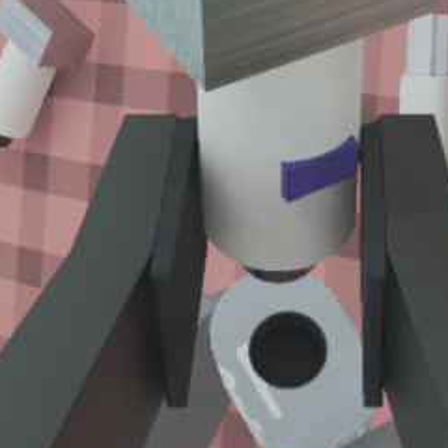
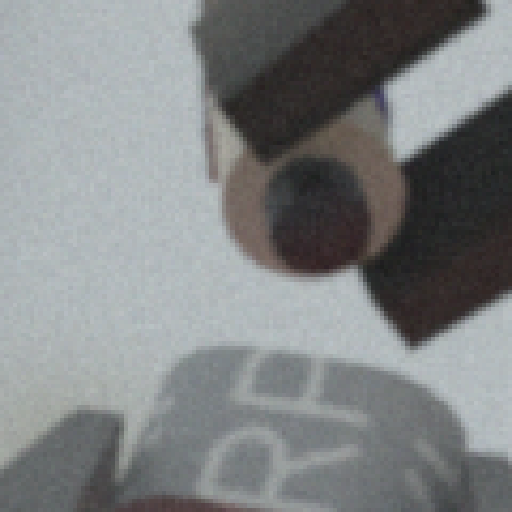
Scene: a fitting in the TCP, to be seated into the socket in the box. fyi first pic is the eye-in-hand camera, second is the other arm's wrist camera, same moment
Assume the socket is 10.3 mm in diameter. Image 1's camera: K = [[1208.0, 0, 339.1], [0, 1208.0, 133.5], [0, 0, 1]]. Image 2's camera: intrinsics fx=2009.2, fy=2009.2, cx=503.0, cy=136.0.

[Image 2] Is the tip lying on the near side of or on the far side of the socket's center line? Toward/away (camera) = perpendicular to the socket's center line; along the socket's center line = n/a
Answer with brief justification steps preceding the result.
Image 2: tip at [321, 233], socket at [301, 424]
Image 1: tip at [278, 254], socket at [288, 349]
Let g be the gap along the axis, d the offset away from image 2's camera, and s the offset to the right in image 2
s ≈ -4.2 mm
In image 2 it looks 17.4 mm out along the axis: 0.78 g - 0.62 d - 0.01 s = 17.4
In image 1 it looks 11.3 mm out along the axis: 0.24 g + 0.65 d - 0.73 s = 11.3
Solving: g = 25.0 mm, d = 3.4 mm
Answer: Far side
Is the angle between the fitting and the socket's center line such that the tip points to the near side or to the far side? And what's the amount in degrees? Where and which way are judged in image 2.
Near side, 20°
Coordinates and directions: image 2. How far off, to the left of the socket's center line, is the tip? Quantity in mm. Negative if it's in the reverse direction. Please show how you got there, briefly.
Tip at [321, 233], socket at [301, 424]
Gap along the axis ≈ 25.0 mm
Pushed straight in, it lands at [245, 432]
Its miss has a component of 49.6 px left
Scale that way ≈ 11.87 px/mm
Offset = 49.6 / 11.87 = 4.2 mm
Answer: +4.2
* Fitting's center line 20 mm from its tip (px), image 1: [279, 126]
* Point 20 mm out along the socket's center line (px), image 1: [284, 309]
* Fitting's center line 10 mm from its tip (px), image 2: [310, 183]
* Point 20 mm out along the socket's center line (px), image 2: [359, 260]
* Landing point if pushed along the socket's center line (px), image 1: [283, 311]
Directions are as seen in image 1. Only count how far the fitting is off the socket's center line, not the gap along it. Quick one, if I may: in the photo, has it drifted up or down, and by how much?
Up, 5.4 mm
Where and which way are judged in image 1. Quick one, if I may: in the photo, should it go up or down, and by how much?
Down, 5.4 mm
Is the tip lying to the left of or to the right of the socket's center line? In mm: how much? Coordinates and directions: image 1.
Left, 0.7 mm
